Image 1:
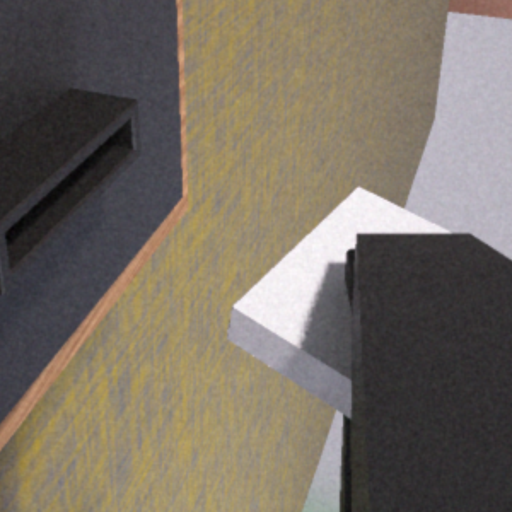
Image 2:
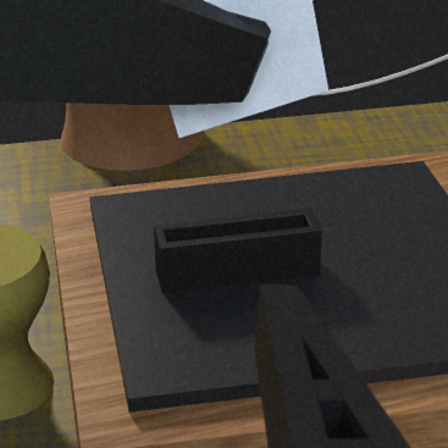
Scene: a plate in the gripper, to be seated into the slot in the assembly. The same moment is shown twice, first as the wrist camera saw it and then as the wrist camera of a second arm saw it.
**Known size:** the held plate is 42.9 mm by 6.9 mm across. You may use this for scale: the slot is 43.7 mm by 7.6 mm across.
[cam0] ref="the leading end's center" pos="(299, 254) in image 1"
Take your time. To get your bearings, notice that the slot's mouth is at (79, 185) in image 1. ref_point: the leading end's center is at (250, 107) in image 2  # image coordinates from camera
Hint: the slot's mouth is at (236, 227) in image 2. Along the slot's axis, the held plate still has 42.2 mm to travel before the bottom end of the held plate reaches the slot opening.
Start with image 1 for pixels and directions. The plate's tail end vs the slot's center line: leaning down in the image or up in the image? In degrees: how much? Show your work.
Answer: Leading end at (299, 254)
10 mm back along its center line: (348, 282)
If it were straight, that would be at (354, 267)
The difference has a component of 15.8 px down in the image
At about 5.97 px/mm, that's 15.8 / 5.97 = 2.6 mm
Its tail end leans asin(2.6 / 10) = 15° that way, so its leading end points up in the image
Answer: Down, 15°

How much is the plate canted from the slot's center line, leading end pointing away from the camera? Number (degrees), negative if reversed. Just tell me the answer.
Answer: 6

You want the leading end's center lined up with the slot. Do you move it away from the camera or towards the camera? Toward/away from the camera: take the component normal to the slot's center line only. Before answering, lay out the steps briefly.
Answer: Image 1: leading end at (299, 254), slot at (79, 185)
Image 2: leading end at (250, 107), slot at (236, 227)
Let g be the gap along the axis, d the offset away from image 1's camera, and s the offset downward in image 1
s ≈ 3.3 mm
In image 1 it looks 39.8 mm out along the axis: 0.88 g + 0.48 d - 0.01 s = 39.8
In image 2 it looks 3.8 mm across the axis (right is positive): 0.9 d - 0.43 s = 3.8
Solving: g = 42.1 mm, d = 5.8 mm
Answer: Towards

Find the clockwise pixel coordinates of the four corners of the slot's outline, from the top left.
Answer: (7, 233), (133, 117), (135, 149), (12, 271)

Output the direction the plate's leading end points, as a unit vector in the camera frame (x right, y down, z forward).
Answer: [-0.81, -0.38, 0.45]

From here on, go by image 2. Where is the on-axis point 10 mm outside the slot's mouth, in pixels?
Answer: (236, 198)

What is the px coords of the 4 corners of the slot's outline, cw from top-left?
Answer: (164, 228), (304, 213), (310, 225), (167, 241)

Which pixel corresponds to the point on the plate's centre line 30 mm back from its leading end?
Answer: (228, 17)

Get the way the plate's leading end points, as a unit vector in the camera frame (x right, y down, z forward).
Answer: [0.27, 0.68, 0.68]

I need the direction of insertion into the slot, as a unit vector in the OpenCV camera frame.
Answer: [0.06, 0.82, 0.57]

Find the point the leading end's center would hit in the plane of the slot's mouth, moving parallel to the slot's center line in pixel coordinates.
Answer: (249, 236)

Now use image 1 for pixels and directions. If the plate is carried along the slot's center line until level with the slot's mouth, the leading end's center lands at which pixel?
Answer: (89, 206)
